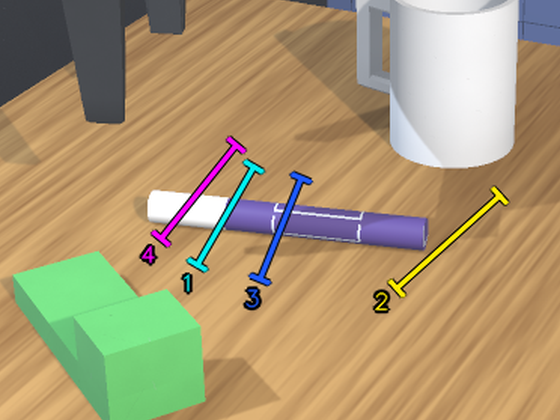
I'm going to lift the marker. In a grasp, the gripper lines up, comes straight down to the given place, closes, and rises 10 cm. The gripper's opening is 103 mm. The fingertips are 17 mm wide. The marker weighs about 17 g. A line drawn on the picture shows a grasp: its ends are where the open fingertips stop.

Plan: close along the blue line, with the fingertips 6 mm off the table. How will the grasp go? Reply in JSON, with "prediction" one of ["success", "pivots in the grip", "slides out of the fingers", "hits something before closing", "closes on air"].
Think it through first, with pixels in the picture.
Open fingertips: (260, 279) and (301, 178)
Way in: clear.
The fingers overlap it by 10 mm from their tips.
Width at the pads: 15 mm
Once gripped, the pads press on it head-on.
Weight: about 17 g
Center of mass: (285, 219), 2 mm horizontally from the middle of where it's gripped
The pads can hold that.
Answer: {"prediction": "success"}
